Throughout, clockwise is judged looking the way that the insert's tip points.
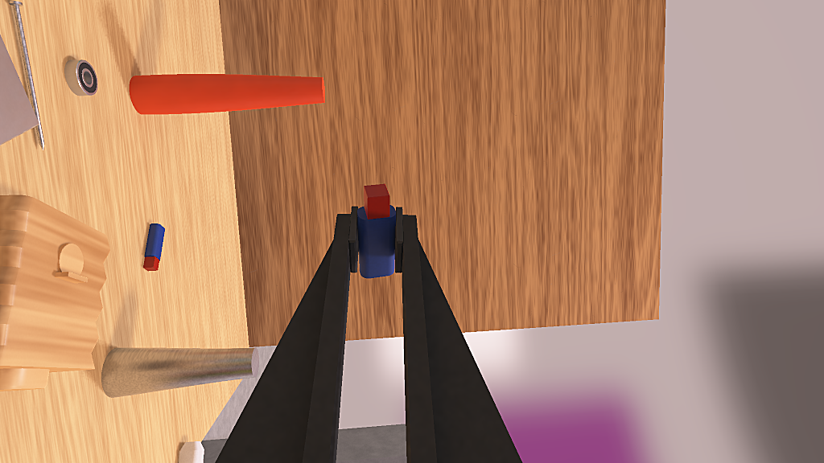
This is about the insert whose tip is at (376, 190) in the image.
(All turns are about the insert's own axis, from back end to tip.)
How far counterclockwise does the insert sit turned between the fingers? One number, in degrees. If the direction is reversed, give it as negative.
-12

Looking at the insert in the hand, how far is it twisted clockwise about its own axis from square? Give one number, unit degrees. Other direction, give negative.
12
